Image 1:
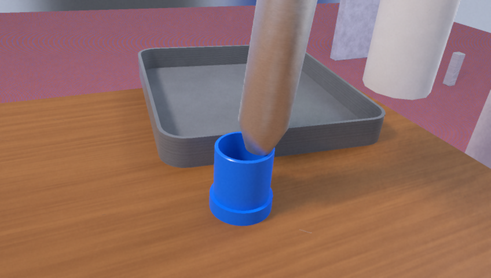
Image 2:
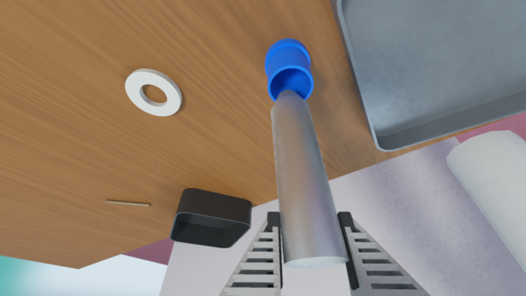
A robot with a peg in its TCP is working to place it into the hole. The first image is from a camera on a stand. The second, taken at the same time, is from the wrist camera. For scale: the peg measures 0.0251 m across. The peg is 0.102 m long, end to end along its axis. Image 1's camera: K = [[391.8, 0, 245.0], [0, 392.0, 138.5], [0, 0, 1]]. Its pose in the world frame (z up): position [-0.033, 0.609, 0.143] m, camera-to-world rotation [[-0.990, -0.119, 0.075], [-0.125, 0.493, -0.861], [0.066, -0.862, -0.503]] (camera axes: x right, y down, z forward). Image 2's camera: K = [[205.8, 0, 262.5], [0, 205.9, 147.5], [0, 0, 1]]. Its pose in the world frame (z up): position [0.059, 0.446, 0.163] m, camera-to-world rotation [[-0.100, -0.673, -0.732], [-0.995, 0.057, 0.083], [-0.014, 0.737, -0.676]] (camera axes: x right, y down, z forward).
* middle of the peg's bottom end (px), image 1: [258, 148]
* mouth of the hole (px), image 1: [244, 145]
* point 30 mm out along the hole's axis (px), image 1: [248, 92]
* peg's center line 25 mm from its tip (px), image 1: [266, 103]
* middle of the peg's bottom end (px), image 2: [287, 97]
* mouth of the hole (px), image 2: [290, 87]
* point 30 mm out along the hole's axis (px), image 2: [294, 115]
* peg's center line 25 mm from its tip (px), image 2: [291, 123]
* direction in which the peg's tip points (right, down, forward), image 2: [-0.03, -0.79, 0.62]
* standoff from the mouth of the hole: 0.7 mm
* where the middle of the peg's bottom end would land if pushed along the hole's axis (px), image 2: [287, 97]
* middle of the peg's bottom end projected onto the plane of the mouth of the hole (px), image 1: [258, 149]

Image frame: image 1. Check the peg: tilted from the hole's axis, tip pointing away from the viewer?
no

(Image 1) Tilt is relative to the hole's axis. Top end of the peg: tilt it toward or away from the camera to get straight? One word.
toward

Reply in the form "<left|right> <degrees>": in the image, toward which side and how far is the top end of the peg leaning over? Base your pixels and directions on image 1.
right 5

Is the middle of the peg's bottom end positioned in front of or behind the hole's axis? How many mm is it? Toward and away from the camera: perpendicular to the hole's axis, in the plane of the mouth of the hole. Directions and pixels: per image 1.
in front, 2.6 mm

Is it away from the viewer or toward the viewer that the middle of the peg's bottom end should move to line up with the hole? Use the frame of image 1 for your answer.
away
